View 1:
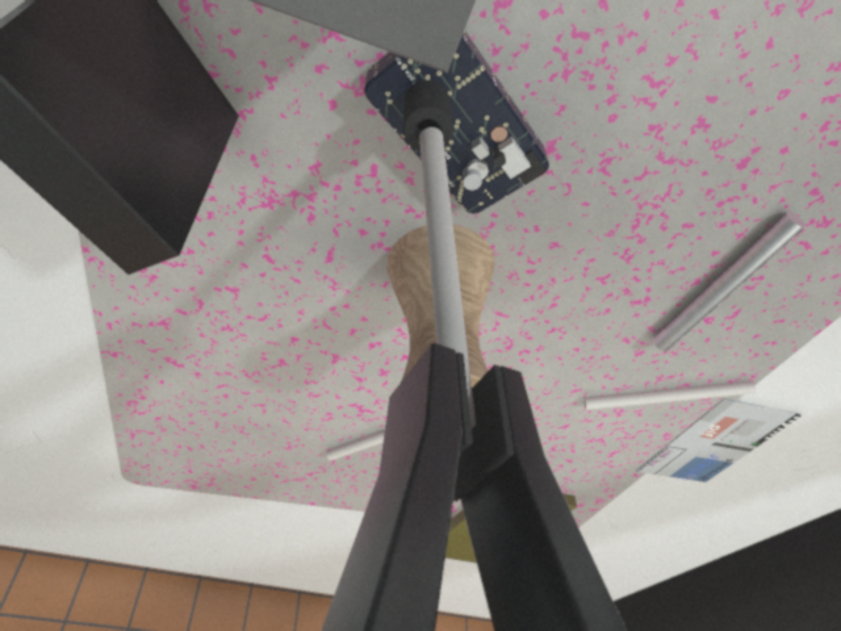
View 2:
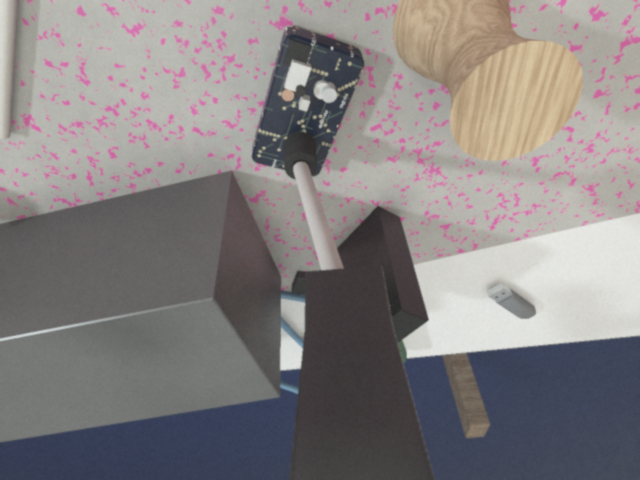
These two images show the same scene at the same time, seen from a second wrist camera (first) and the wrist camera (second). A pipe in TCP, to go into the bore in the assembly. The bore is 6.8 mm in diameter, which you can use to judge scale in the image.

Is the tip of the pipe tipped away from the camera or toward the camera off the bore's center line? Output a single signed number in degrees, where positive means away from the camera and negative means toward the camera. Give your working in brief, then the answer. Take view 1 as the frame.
Tip at (431, 137)
50 mm back along its center line: (445, 279)
If it were straight, that would be at (435, 253)
The difference has a component of 29.1 px away from the camera
At about 3.24 px/mm, that's 29.1 / 3.24 = 9.0 mm
Its tail end leans asin(9.0 / 50) = 10° that way, so its tip points toward the camera
Final answer: -10
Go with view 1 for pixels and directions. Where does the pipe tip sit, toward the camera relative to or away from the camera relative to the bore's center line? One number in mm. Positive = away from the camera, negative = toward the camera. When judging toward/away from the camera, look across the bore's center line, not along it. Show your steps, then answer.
View 1: tip at (431, 137), bore at (428, 131)
View 2: tip at (300, 168), bore at (300, 167)
Let g be the gap along the axis, d the offset away from view 1's camera, and s the offset to the right in view 1
s ≈ 0.8 mm
In view 1 it looks 1.6 mm out along the axis: 0.49 g + 0.87 d = 1.6
In view 2 it looks 0.5 mm out along the axis: 0.58 g - 0.47 d - 0.67 s = 0.5
Solving: g = 2.2 mm, d = 0.6 mm
Final answer: 0.6
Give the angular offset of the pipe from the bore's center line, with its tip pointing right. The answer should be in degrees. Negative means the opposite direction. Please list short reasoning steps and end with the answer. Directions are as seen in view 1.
Tip at (431, 137)
50 mm back along its center line: (445, 279)
If it were straight, that would be at (435, 253)
The difference has a component of 8.6 px right
At about 4.37 px/mm, that's 8.6 / 4.37 = 2.0 mm
Its tail end leans asin(2.0 / 50) = 2° that way, so its tip points left
Final answer: -2
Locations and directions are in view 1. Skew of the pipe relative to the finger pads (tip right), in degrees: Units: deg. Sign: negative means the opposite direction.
-7
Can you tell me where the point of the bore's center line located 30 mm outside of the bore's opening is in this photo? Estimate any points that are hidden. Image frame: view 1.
(430, 192)
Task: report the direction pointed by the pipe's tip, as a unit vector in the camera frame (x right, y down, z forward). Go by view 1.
[-0.06, -0.84, 0.54]
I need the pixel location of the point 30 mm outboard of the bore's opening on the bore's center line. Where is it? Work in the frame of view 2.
(303, 214)
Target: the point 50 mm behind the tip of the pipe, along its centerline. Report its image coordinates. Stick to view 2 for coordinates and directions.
(323, 239)
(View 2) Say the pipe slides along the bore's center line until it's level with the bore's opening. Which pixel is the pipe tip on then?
(300, 165)
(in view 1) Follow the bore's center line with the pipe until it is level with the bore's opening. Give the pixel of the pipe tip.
(430, 132)
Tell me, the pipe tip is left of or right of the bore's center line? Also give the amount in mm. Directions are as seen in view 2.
0.0 mm
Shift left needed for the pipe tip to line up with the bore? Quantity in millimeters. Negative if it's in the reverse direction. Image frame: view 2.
0.0
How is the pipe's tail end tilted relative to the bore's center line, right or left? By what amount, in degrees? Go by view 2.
right, 7°
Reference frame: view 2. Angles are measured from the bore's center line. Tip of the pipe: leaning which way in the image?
Left
